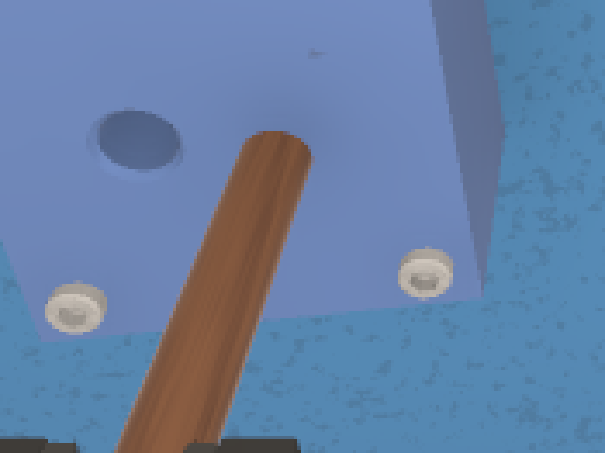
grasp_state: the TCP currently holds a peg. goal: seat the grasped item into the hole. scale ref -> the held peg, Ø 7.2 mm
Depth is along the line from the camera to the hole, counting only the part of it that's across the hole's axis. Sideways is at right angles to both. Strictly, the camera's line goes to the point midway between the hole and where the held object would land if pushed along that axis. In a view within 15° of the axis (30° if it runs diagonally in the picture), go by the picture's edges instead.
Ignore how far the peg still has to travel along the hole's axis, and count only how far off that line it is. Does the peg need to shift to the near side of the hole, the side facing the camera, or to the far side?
far
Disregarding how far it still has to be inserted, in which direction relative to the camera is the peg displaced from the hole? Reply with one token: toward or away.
toward
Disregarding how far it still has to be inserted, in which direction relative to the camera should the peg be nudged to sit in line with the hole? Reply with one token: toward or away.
away
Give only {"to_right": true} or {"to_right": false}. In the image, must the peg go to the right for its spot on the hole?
{"to_right": false}
